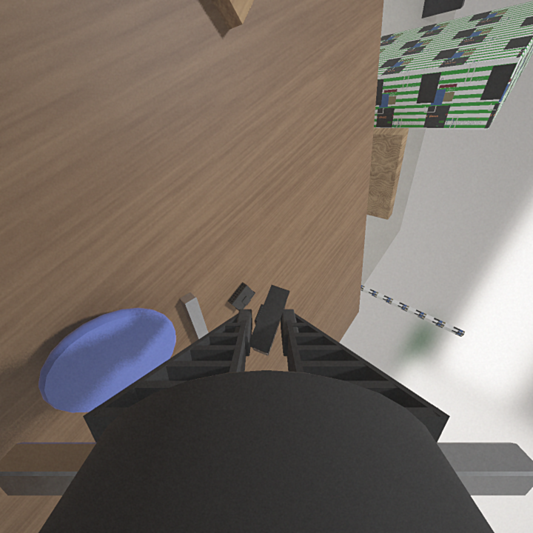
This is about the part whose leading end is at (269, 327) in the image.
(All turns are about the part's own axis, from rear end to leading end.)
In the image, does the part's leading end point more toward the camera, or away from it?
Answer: away
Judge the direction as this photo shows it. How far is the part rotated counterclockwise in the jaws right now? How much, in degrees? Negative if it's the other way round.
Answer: -20.6
